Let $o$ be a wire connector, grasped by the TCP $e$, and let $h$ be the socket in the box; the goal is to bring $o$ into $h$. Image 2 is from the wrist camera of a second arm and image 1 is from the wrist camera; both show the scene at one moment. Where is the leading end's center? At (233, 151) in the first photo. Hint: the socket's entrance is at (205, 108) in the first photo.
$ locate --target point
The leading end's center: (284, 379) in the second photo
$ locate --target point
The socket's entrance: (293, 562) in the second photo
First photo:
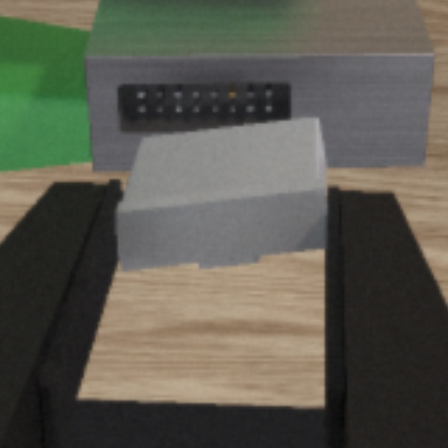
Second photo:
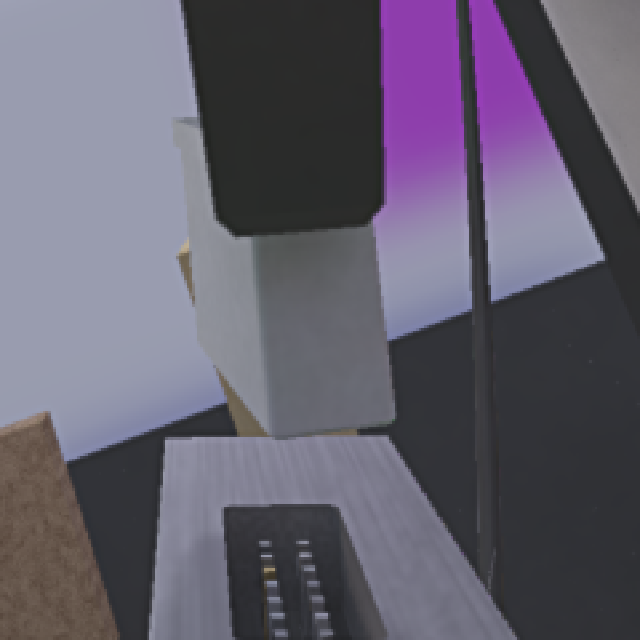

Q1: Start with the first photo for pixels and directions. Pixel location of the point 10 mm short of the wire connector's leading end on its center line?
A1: (226, 197)

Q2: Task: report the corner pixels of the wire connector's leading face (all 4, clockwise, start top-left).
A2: (139, 136), (318, 114), (326, 165), (151, 186)

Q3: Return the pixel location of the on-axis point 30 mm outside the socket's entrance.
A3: (195, 266)

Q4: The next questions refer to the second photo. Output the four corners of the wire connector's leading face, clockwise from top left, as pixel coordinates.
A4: (196, 345), (295, 332), (400, 424), (271, 443)

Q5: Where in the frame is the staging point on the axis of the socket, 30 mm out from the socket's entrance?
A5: (273, 54)

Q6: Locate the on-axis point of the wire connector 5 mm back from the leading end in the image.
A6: (276, 299)

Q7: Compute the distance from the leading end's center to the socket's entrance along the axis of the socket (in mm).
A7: 9.4

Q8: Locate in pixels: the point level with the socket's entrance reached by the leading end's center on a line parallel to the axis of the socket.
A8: (291, 541)

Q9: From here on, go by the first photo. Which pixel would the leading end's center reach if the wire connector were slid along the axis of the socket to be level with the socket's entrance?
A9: (234, 109)

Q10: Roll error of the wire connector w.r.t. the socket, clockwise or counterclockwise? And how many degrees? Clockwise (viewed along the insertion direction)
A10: 10° counterclockwise

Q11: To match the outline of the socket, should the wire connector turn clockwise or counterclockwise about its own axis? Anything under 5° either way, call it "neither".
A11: Clockwise

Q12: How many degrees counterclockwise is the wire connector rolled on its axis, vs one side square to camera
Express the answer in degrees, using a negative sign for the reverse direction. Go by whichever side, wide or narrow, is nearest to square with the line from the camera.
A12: 18

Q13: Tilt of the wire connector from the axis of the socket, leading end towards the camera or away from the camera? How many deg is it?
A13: 4° away

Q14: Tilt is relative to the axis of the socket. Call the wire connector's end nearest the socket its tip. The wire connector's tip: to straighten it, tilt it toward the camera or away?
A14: Toward, by 4°.

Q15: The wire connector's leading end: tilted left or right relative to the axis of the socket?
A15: Right

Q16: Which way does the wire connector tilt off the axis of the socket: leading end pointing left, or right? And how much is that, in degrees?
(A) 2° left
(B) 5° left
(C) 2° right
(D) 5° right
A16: D

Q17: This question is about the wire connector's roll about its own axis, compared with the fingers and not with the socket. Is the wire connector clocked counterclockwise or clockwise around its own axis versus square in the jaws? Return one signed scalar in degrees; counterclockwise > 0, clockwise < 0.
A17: 10

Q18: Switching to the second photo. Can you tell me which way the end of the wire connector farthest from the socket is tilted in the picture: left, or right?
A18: Left
